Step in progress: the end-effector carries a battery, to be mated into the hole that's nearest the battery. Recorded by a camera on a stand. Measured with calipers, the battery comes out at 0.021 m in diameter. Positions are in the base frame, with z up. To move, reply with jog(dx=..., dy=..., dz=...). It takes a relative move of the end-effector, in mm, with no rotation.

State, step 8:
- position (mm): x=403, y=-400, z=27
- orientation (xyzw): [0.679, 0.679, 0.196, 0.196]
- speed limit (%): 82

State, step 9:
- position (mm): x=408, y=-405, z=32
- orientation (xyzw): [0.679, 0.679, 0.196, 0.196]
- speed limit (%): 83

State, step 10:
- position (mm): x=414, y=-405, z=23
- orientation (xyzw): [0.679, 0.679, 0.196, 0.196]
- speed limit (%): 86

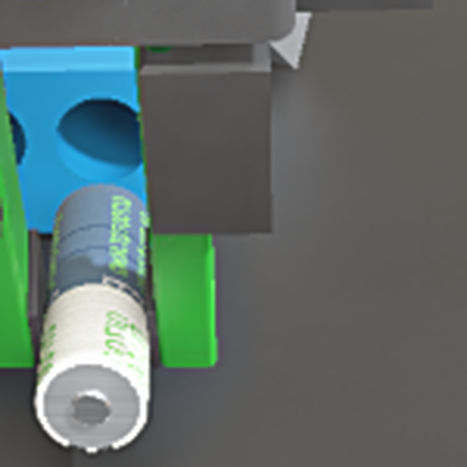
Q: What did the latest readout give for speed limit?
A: 86%

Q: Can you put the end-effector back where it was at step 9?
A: jog(dx=-6, dy=0, dz=9)
